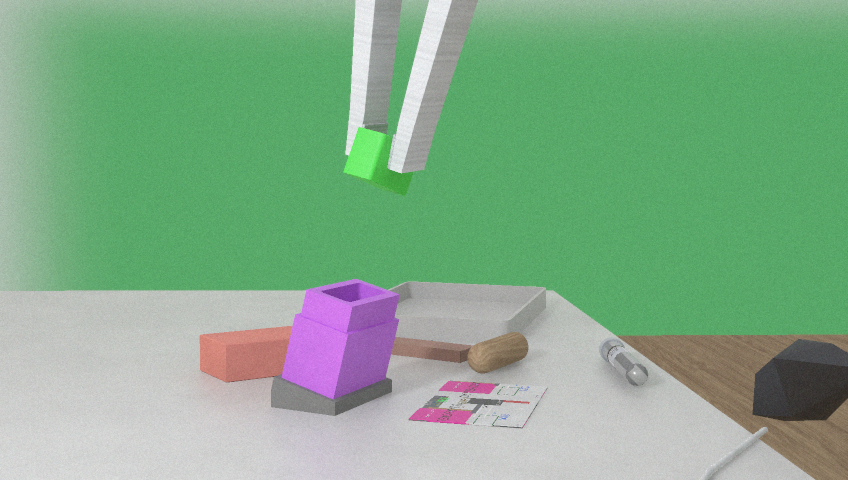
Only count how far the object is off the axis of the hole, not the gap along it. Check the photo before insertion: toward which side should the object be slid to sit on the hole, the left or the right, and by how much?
The right, 1.8 mm
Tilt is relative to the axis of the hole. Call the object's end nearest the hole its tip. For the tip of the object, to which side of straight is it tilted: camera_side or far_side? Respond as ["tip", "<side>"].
["tip", "camera_side"]
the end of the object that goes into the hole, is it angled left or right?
left
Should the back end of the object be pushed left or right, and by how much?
Left, 6°
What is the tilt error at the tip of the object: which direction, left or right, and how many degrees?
Left, 6°
